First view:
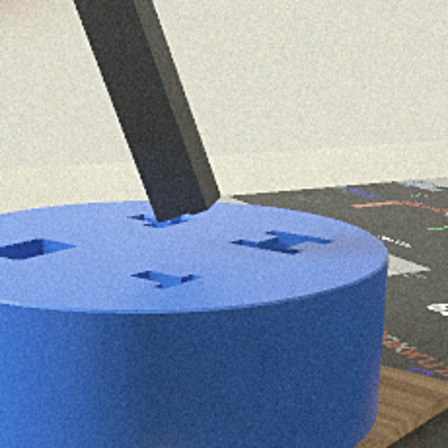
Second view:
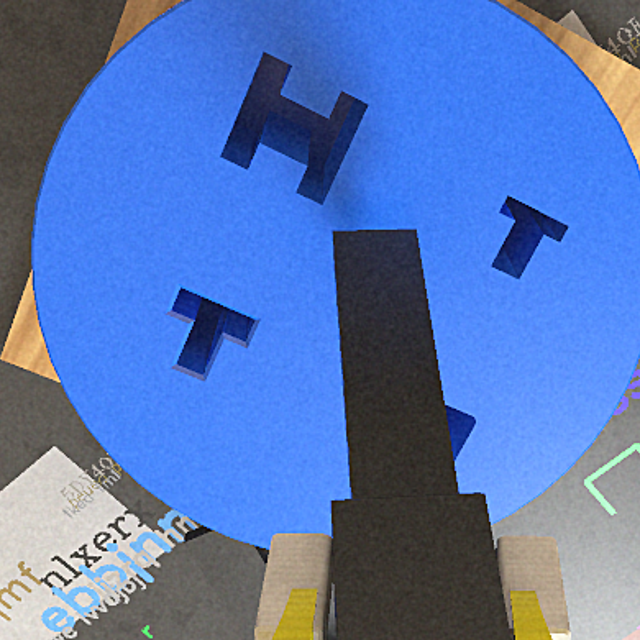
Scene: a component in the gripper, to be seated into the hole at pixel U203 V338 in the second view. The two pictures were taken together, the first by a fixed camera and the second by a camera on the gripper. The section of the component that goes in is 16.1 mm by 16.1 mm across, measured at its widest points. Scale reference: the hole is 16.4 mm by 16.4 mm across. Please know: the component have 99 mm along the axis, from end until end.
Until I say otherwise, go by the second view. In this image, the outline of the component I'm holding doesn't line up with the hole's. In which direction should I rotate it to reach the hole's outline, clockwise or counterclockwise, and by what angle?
Clockwise, 26°.
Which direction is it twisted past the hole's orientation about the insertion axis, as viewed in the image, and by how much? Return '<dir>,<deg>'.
counterclockwise,26
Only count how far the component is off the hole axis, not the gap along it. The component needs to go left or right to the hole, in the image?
Left
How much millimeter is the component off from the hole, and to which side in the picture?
32 mm to the right
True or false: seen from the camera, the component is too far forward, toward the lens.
True
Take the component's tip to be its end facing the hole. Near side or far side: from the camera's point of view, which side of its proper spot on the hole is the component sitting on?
Near side
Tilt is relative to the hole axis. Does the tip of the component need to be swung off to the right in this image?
Yes.
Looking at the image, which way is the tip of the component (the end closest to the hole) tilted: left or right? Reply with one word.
left
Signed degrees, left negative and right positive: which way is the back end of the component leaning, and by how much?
+5°
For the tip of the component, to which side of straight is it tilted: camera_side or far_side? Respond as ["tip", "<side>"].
["tip", "camera_side"]
